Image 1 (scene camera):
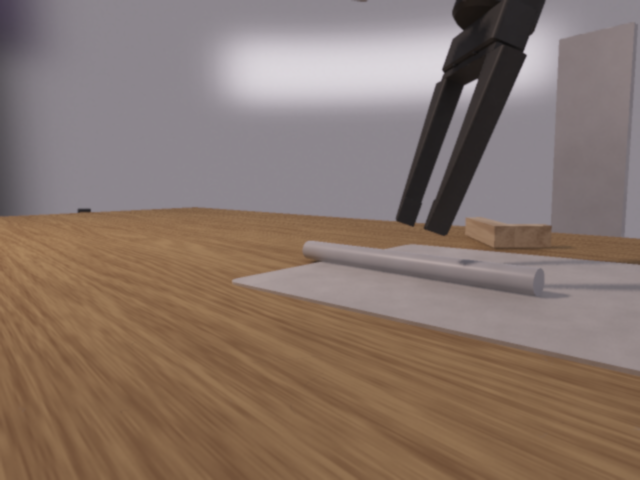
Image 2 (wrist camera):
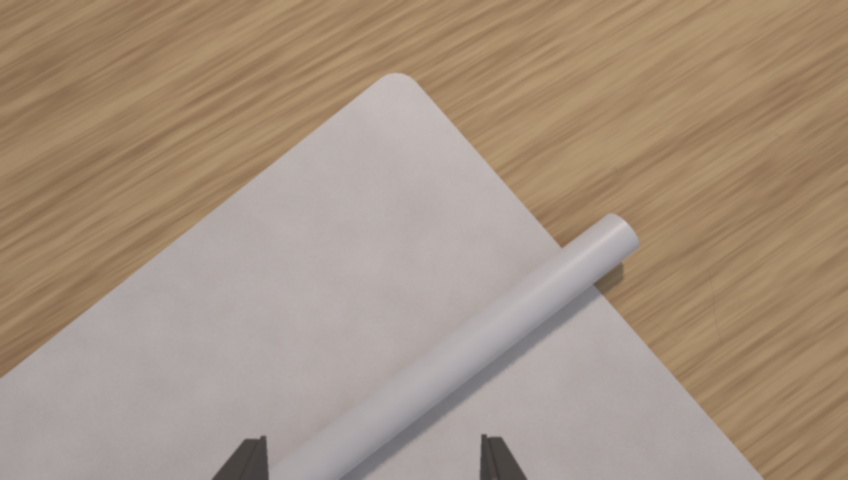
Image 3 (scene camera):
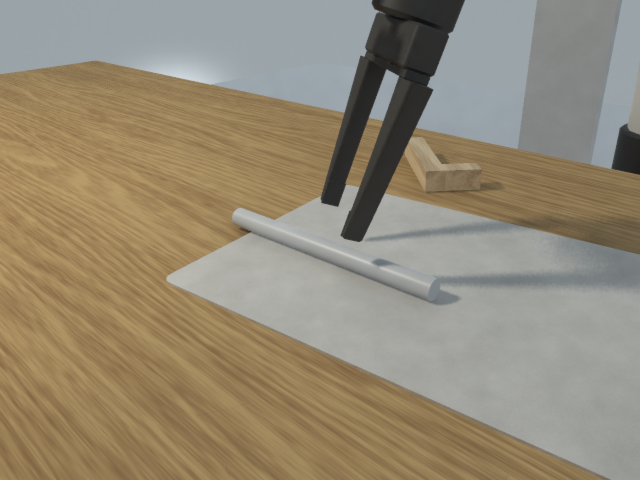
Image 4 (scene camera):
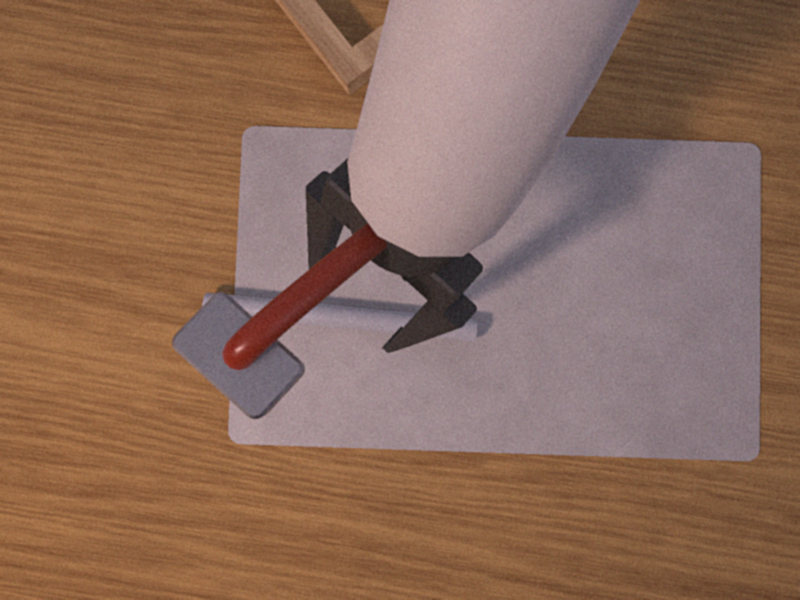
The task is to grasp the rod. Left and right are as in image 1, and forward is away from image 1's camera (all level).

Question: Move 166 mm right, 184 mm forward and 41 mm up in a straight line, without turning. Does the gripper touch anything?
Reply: No.
